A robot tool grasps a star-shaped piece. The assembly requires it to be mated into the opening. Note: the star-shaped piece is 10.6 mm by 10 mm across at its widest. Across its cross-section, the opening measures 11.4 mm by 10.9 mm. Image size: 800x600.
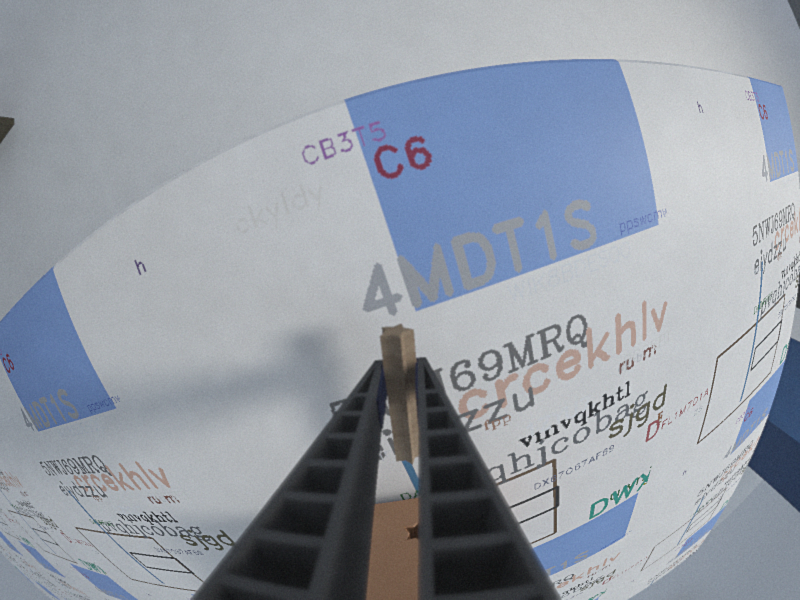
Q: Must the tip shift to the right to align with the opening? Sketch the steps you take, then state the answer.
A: Tip at (408, 455), opening at (416, 531)
Gap along the axis ≈ 42.6 mm
Pushed straight in, it lands at (420, 517)
Its miss has a component of 6.0 px to the right
Scale that way ≈ 2.23 px/mm
Offset = 6.0 / 2.23 = 2.7 mm
Answer: No
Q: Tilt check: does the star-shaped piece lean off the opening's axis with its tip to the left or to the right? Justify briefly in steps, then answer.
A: Tip at (408, 455)
50 mm back along its center line: (396, 339)
If it were straight, that would be at (387, 336)
The difference has a component of 8.2 px to the right
At about 3.27 px/mm, that's 8.2 / 3.27 = 2.5 mm
Its back end leans asin(2.5 / 50) = 3° that way, so its tip points to the left
Answer: Left
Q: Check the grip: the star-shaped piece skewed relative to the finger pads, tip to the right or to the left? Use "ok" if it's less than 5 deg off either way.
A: ok
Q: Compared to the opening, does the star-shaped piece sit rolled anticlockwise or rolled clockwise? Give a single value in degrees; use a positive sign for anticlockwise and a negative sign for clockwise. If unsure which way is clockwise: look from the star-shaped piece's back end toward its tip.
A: -8
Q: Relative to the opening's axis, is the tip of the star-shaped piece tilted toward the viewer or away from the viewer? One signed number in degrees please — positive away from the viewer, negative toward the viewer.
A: 3
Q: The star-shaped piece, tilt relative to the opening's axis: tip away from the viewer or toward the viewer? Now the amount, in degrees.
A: Away, 3 deg
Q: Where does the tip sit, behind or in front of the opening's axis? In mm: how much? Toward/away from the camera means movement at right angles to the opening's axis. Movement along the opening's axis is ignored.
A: Behind, 7.5 mm
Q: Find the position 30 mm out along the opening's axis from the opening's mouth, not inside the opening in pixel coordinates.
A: (408, 491)
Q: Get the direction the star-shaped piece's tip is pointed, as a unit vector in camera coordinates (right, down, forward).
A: [0.09, 0.94, 0.33]
